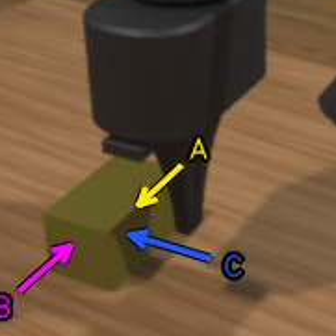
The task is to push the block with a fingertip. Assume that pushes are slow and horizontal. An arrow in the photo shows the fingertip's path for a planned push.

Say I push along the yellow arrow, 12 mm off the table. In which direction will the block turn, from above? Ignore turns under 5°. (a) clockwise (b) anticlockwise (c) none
c
